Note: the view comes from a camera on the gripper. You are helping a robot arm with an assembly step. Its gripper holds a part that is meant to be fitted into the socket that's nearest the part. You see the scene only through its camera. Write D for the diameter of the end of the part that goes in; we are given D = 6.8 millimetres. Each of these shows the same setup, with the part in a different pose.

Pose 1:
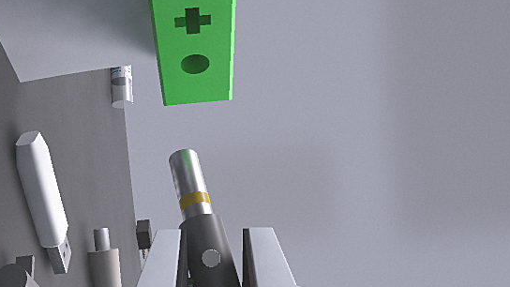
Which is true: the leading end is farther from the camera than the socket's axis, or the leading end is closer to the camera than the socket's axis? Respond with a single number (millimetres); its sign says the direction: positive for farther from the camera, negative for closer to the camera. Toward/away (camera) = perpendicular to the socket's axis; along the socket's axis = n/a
0.9

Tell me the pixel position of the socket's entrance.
[195, 64]

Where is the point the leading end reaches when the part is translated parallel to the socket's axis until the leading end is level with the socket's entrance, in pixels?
[175, 68]

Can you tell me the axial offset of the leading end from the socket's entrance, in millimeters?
28.1 mm

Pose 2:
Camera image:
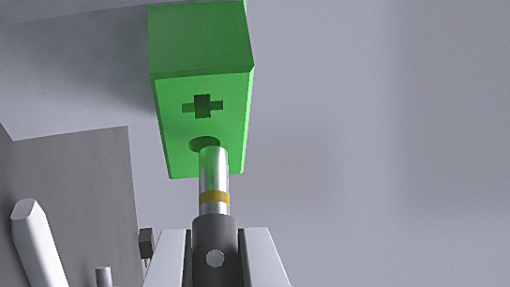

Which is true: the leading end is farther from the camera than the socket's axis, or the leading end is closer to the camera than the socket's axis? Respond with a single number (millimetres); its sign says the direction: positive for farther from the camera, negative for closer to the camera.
-0.1

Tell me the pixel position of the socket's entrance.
[204, 144]

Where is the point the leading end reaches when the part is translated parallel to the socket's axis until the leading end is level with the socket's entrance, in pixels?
[212, 143]

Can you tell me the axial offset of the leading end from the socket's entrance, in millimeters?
2.6 mm

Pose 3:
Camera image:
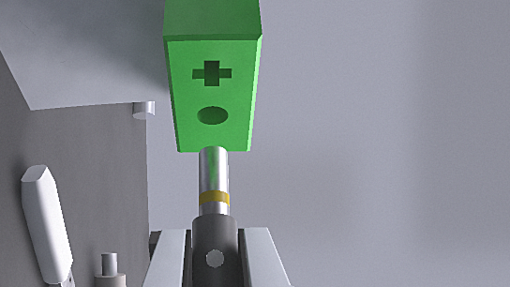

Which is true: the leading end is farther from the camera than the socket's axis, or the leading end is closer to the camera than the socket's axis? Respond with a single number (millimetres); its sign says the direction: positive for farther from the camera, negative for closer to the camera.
0.0

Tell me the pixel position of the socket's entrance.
[212, 115]

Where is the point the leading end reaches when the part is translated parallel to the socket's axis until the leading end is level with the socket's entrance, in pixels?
[212, 115]

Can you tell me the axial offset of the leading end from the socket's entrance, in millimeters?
10.9 mm

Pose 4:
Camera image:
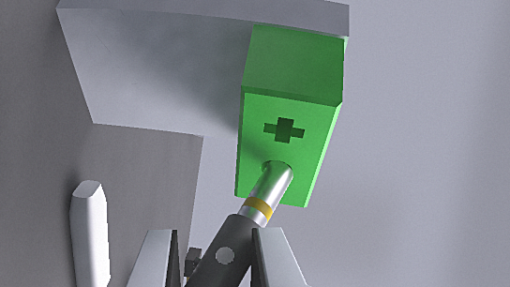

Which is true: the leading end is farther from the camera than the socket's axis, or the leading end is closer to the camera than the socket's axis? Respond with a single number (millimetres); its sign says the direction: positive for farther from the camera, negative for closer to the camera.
-1.8

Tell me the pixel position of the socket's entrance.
[276, 169]

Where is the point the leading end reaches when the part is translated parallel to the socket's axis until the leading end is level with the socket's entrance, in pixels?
[281, 165]

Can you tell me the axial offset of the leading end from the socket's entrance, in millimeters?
1.2 mm
